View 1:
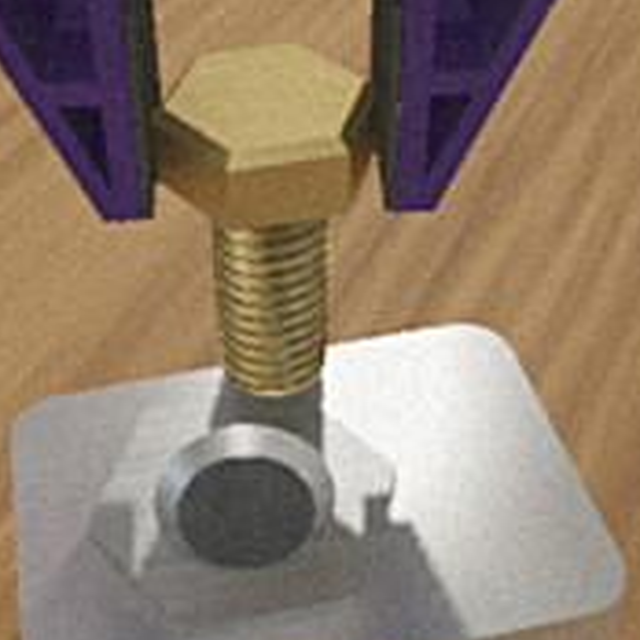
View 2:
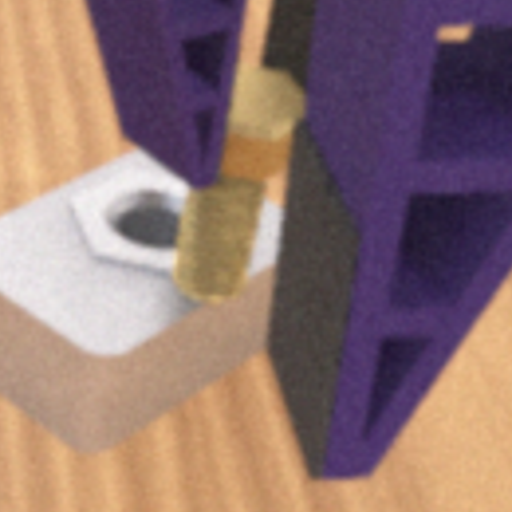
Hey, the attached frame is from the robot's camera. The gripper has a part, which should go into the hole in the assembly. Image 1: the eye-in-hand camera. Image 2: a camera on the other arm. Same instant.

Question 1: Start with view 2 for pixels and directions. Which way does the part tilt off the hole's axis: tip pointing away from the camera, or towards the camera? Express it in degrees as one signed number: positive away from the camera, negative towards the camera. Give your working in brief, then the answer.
If it were straight, the part would be seen about 54° from end-on
It's seen about 54° from end-on
Its back end leans 54 - 54 = 0°
=> 0
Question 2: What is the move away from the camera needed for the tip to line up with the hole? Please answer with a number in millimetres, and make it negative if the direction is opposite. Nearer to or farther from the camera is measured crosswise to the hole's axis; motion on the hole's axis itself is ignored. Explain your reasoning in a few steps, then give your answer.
View 2: tip at (208, 281), hole at (156, 218)
View 1: tip at (273, 358), hole at (245, 495)
Let g be the gap along the axis, d the offset away from view 2's camera, and s the offset to the right in view 2
s ≈ 10.0 mm
In view 2 it looks -8.4 mm out along the axis: 0.83 g + 0.56 d - 0.01 s = -8.4
In view 1 it looks 13.7 mm out along the axis: 0.63 g - 0.54 d + 0.56 s = 13.7
Solving: g = 0.1 mm, d = -14.9 mm
=> +14.9
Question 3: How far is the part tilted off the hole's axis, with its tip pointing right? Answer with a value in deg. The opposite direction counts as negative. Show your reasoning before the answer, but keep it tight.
Tip at (208, 281)
30 mm back along its center line: (241, 117)
If it were straight, that would be at (241, 117)
The difference has a component of 0.0 px left
At about 6.97 px/mm, that's 0.0 / 6.97 = 0.0 mm
Its back end leans asin(0.0 / 30) = 0° that way
=> 0
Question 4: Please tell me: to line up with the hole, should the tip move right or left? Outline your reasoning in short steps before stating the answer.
Tip at (208, 281), hole at (156, 218)
Gap along the axis ≈ 0.1 mm
Pushed straight in, it lands at (208, 282)
Its miss has a component of 62.3 px right
Scale that way ≈ 6.22 px/mm
Offset = 62.3 / 6.22 = 10.0 mm
=> Left
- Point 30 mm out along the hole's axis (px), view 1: (232, 253)
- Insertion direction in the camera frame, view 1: [0.02, 0.83, 0.55]
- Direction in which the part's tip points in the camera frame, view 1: [0.02, 0.83, 0.55]
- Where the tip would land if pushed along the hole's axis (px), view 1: (273, 359)
